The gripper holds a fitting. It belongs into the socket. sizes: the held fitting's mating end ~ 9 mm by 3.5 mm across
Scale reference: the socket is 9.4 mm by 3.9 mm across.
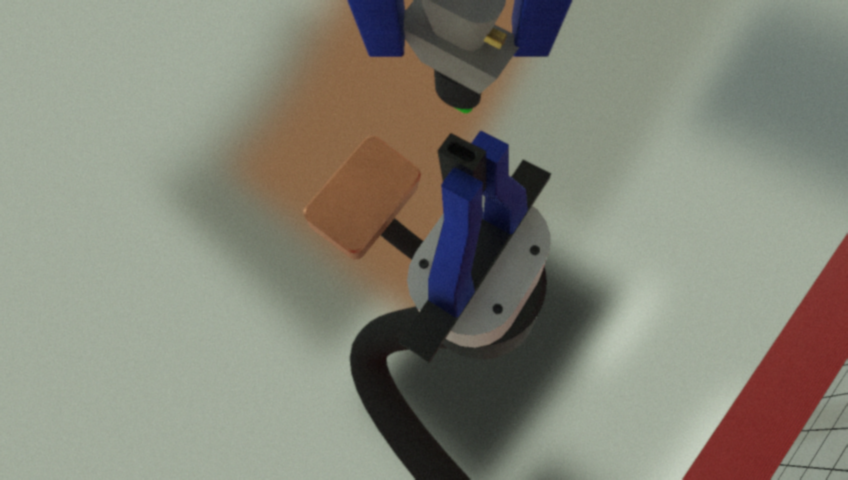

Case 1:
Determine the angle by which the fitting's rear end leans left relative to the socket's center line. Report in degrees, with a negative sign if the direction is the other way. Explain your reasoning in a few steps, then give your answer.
Tip at [457, 103]
30 mm back along its center line: [459, 21]
If it were straight, that would be at [449, 11]
The difference has a component of 8.5 px right
At about 4.92 px/mm, that's 8.5 / 4.92 = 1.7 mm
Its rear end leans asin(1.7 / 30) = 3° that way, so its tip points left
Answer: -3
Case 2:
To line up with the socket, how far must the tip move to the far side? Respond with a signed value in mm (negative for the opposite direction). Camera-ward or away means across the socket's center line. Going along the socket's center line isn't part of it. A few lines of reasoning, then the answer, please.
Tip at [457, 103], socket at [461, 151]
Gap along the axis ≈ 23.4 mm
Pushed straight in, it lands at [461, 151]
Its miss has a component of 0.1 px to the far side
Scale that way ≈ 2.8 px/mm
Offset = 0.1 / 2.8 = 0.0 mm
Answer: 0.0
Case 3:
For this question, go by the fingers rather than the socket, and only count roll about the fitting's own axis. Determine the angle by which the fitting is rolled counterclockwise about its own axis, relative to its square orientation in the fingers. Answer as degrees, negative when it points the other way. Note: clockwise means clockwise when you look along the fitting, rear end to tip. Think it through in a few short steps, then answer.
Across its tip, its midline runs from [444, 95] to [471, 110]
Square in the fingers, that would run from [441, 103] to [473, 103]
So it's rolled about 32° clockwise
Answer: -32
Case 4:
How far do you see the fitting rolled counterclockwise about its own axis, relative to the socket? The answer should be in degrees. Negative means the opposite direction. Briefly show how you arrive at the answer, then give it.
Across its tip, its midline runs from [444, 95] to [471, 110]
Matched to the socket, that would run from [444, 95] to [471, 110]
So it's rolled about 0°
Answer: 0
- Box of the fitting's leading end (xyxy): [443, 93, 472, 113]
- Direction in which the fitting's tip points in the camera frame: [0.04, 0.26, 0.96]
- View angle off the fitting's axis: 32°
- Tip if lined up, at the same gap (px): [457, 103]
